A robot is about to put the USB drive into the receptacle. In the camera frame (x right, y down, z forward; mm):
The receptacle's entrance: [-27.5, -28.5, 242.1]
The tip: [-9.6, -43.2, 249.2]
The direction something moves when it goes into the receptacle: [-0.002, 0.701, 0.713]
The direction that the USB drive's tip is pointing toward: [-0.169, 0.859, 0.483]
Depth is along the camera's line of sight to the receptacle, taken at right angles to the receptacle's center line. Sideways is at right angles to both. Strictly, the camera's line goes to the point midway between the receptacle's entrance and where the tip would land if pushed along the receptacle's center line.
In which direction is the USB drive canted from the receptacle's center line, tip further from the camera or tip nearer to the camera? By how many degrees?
15 deg nearer
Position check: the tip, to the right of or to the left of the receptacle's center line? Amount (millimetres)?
19.3 mm right
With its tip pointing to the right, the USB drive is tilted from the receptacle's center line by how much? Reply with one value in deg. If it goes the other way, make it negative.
-11
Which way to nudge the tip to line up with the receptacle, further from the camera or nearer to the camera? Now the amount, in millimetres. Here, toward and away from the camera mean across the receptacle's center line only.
13.8 mm nearer
